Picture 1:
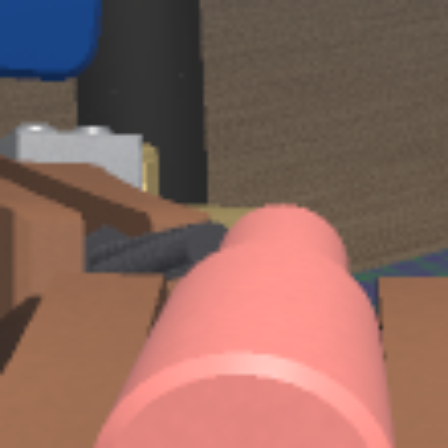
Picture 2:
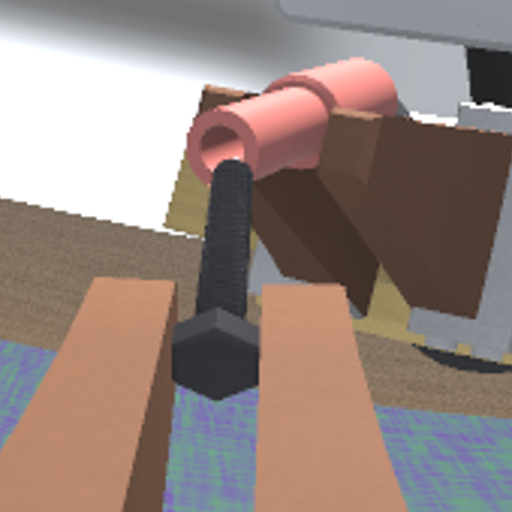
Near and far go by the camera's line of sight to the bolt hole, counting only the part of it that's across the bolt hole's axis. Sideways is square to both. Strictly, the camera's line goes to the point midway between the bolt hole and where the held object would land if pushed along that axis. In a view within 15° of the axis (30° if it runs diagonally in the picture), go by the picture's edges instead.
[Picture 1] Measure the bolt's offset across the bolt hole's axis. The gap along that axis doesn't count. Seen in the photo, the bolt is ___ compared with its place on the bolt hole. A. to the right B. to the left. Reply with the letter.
B

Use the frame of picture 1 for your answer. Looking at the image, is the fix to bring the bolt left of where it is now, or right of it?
The fix is to bring it right.

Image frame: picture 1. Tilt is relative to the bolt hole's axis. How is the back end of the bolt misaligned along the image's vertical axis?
Tilted down

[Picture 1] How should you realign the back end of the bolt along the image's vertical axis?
Tilt it up

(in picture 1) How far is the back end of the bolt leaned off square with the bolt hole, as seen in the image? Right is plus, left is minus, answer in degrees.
-25.5°

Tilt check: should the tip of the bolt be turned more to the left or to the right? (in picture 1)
left
